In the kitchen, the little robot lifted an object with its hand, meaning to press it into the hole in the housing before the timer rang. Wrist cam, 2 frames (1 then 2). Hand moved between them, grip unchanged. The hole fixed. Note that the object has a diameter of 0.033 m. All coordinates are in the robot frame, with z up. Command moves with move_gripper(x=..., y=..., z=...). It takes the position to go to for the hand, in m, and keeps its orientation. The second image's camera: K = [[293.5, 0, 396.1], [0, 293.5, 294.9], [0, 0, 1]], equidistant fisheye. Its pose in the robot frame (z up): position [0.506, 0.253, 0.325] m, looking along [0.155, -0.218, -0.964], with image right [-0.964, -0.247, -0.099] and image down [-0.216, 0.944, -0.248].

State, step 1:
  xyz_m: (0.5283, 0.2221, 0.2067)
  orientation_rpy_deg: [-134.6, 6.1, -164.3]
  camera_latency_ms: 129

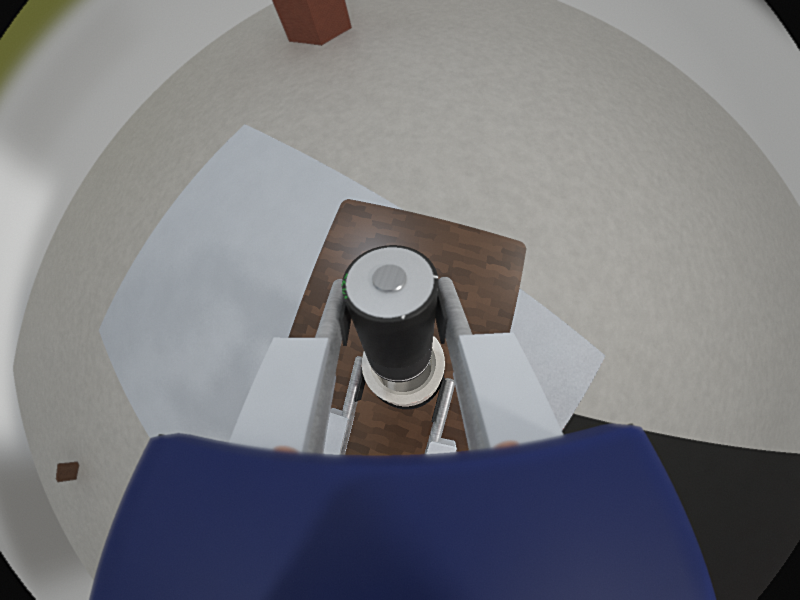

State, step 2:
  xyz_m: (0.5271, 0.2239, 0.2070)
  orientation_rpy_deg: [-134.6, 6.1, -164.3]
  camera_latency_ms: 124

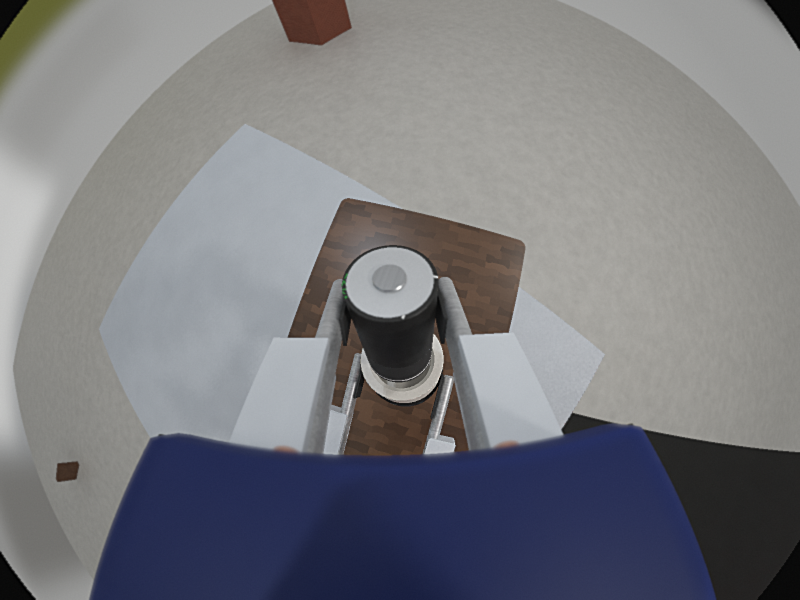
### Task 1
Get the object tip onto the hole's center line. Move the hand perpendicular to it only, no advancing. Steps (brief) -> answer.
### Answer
Now at (0.5271, 0.2239, 0.2070)
Move by (0.0001, 0.0000, 0.0000)
x: 0.5271 + 0.0001 = 0.5272
y: 0.2239 + 0.0000 = 0.2239
z: 0.2070 + 0.0000 = 0.2070
Final answer: move_gripper(x=0.5272, y=0.2239, z=0.2070)

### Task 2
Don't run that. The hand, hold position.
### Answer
move_gripper(x=0.5271, y=0.2239, z=0.2070)

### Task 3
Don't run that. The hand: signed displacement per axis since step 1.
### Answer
(-0.0012, 0.0018, 0.0003)
